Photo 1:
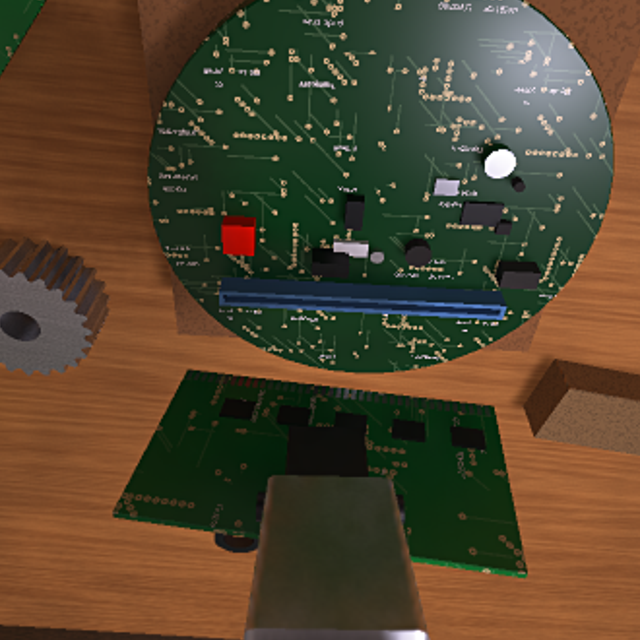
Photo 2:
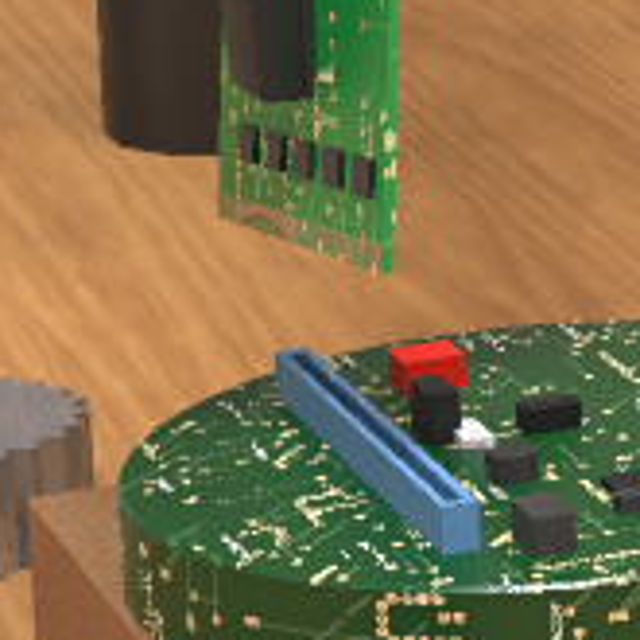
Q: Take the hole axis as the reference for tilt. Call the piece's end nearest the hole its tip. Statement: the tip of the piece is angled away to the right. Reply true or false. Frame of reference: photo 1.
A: true

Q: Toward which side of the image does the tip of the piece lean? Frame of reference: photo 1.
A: Right

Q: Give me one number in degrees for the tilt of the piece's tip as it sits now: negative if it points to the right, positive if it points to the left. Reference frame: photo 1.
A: -6°

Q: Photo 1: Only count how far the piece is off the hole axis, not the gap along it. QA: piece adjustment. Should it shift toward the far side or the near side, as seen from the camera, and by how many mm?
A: Near side, 6.2 mm

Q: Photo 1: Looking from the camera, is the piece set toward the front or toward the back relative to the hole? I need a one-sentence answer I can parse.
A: It is set toward the back.

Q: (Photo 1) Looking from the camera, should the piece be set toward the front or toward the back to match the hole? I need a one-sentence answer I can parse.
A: It should be set toward the front.

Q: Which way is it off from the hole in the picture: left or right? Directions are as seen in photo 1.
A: Left

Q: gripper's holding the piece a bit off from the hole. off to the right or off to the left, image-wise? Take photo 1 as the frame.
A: to the left

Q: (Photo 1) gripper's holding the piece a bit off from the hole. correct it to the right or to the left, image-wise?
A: to the right

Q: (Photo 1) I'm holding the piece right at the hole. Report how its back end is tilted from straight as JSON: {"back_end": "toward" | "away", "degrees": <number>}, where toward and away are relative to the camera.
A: {"back_end": "toward", "degrees": 7}
